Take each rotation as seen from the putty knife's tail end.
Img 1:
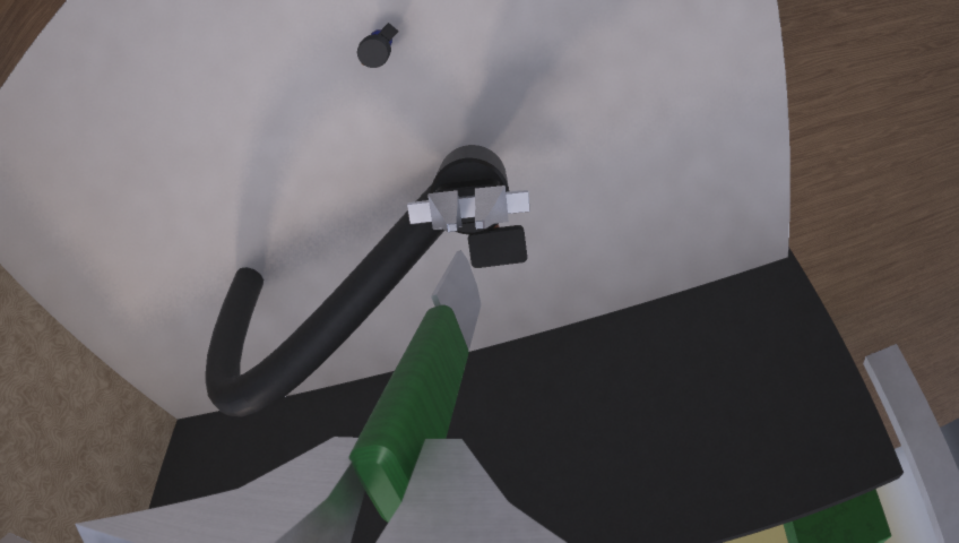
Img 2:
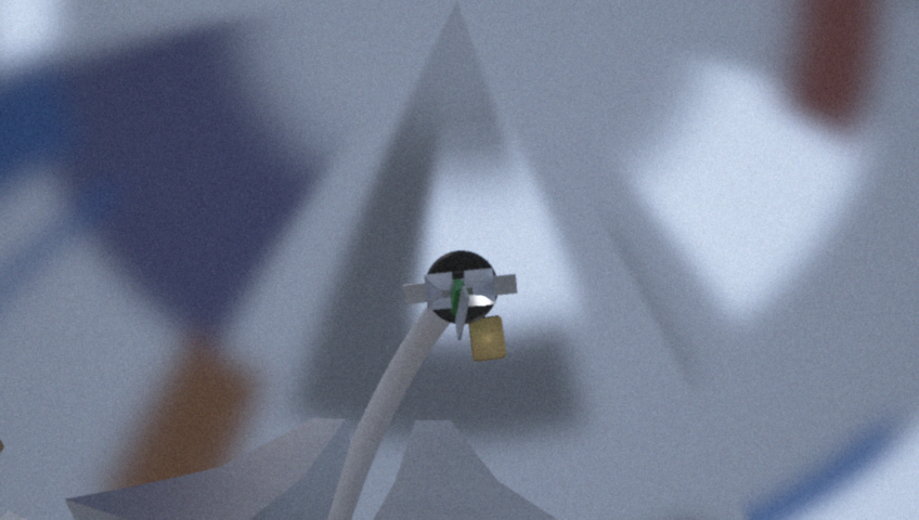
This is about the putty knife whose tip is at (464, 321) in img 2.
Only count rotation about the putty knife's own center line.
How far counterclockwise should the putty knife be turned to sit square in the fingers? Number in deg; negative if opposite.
-17
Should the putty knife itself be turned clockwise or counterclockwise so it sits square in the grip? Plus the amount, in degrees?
Clockwise, 17 degrees
